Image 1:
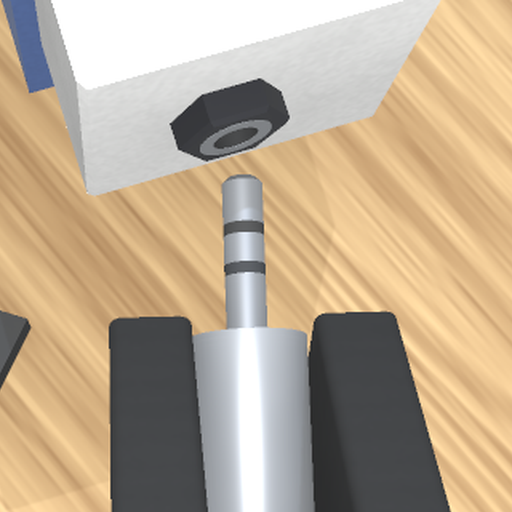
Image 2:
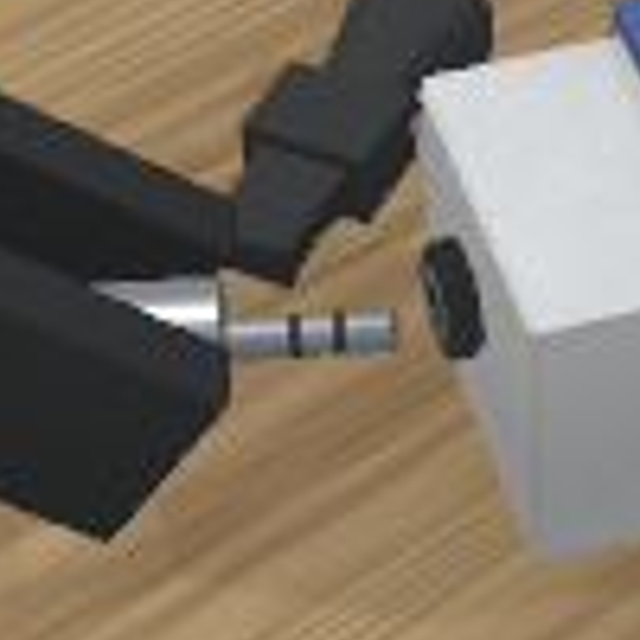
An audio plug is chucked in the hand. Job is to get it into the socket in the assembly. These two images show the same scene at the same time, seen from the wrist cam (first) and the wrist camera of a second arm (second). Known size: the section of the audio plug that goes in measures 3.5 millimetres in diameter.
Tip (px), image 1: [241, 178]
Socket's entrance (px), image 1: [235, 137]
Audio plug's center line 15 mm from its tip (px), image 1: [247, 349]
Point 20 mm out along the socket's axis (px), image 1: [307, 359]
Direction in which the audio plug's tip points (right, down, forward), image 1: [-0.02, -0.99, 0.11]
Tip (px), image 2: [399, 330]
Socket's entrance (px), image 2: [434, 303]
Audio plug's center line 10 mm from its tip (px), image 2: [274, 337]
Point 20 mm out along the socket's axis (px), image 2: [187, 360]
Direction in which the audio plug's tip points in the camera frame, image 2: [1.00, -0.06, -0.02]
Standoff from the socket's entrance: 2.9 mm
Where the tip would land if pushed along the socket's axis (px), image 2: [434, 322]
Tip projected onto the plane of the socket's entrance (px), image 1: [231, 147]
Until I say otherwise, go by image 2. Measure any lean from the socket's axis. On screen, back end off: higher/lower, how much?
Higher, 10°
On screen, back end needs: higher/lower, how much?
Lower, 10°
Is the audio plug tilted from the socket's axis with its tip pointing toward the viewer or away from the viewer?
Toward
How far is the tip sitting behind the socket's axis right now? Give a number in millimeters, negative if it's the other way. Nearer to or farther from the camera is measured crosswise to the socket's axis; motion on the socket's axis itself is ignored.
1.6
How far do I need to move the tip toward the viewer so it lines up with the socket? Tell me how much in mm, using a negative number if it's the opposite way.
1.6
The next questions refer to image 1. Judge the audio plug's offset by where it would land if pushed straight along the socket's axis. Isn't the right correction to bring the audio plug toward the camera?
Yes
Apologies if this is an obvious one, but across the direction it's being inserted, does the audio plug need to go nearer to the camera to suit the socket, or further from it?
nearer
